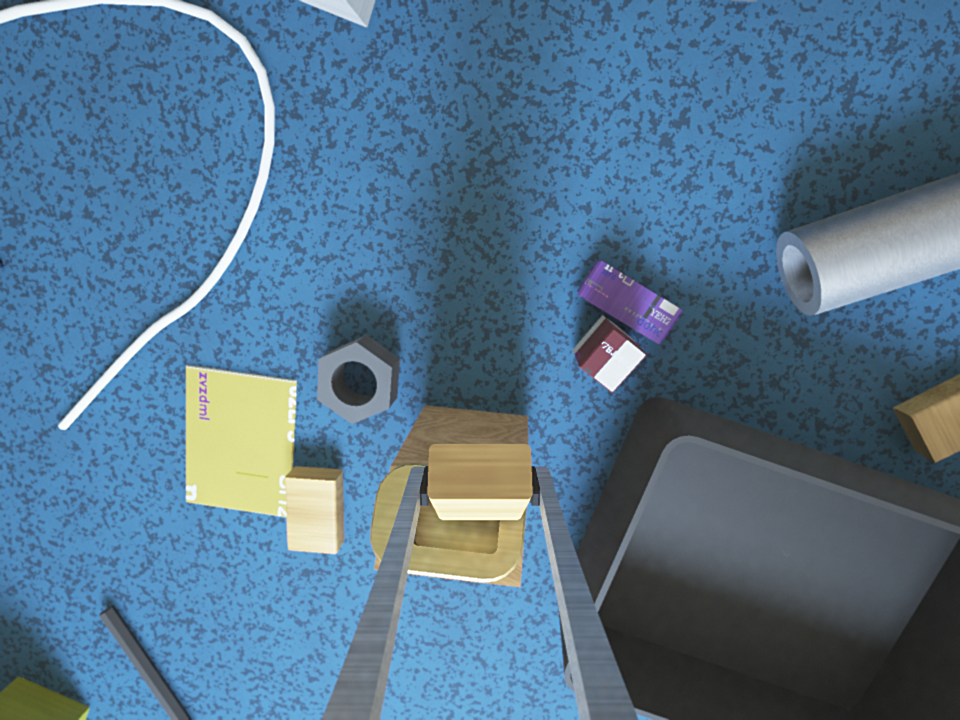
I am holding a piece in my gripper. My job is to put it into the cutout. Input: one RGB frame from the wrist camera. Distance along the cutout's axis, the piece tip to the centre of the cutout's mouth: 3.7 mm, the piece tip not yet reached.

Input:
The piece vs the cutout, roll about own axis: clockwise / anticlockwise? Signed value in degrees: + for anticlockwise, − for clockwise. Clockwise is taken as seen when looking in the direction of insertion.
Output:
6
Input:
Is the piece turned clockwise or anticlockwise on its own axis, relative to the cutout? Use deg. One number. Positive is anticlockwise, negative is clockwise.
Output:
6
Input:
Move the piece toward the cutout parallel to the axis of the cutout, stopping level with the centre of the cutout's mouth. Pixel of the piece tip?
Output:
[480, 497]
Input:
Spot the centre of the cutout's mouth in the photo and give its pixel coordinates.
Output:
[456, 525]
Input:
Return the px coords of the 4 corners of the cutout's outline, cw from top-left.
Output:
[418, 496], [501, 505], [496, 554], [411, 544]
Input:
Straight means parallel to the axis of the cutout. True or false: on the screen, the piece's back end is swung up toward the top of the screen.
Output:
True
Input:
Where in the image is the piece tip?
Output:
[479, 496]
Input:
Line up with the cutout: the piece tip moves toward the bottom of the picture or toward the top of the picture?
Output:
down
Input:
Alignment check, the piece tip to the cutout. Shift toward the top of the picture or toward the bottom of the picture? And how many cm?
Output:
0.79 cm down
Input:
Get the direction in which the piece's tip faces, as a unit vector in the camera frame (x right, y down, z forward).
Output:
[0.00, 0.38, 0.92]
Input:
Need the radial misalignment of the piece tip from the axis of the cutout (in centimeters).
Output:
1.06
